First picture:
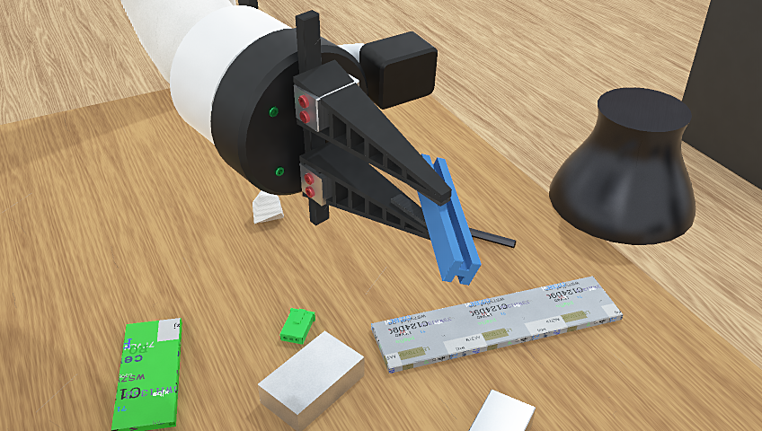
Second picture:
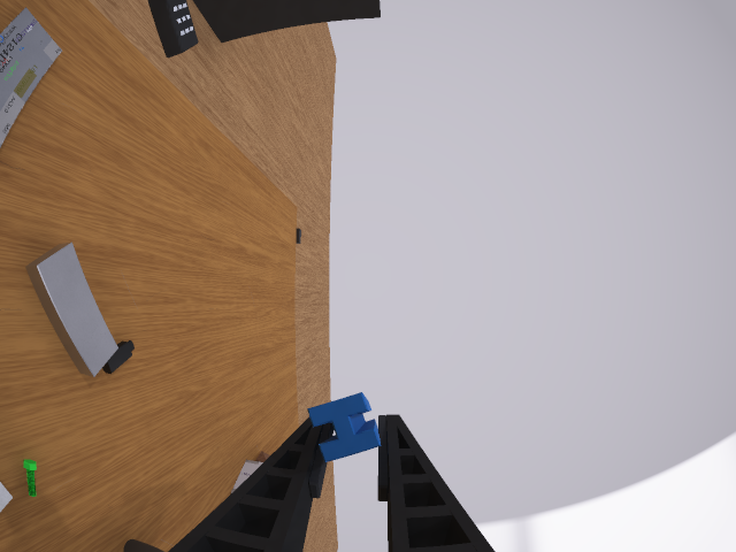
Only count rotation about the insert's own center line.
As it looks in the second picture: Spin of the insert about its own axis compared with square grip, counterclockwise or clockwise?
counterclockwise
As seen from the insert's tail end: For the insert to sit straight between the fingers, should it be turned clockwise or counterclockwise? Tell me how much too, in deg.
20° clockwise
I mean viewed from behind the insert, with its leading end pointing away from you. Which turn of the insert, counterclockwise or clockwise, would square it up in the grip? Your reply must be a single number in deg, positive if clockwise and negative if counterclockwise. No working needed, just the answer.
20
